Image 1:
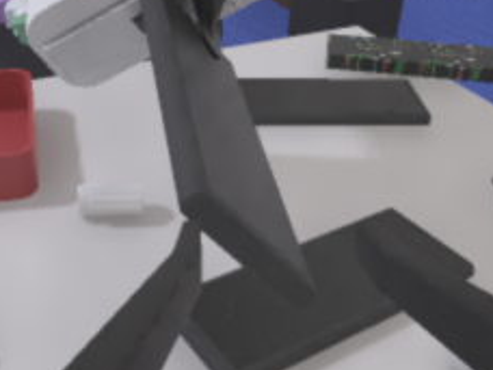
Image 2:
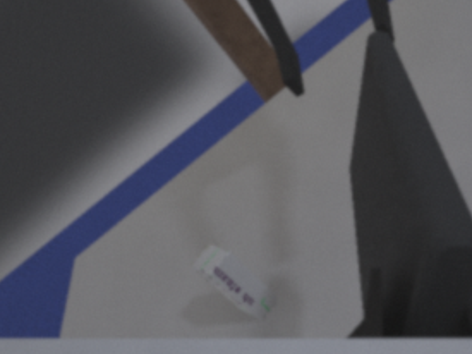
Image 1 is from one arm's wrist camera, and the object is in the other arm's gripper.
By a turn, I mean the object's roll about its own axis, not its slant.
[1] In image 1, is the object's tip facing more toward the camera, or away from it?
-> Toward
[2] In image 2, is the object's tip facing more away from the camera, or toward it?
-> Away
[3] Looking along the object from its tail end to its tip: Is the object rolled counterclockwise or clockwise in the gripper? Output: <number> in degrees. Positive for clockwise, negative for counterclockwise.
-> 9
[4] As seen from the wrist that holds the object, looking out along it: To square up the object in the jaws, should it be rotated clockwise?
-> No
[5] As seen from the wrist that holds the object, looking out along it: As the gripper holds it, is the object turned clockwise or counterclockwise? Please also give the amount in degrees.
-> Clockwise, 9°
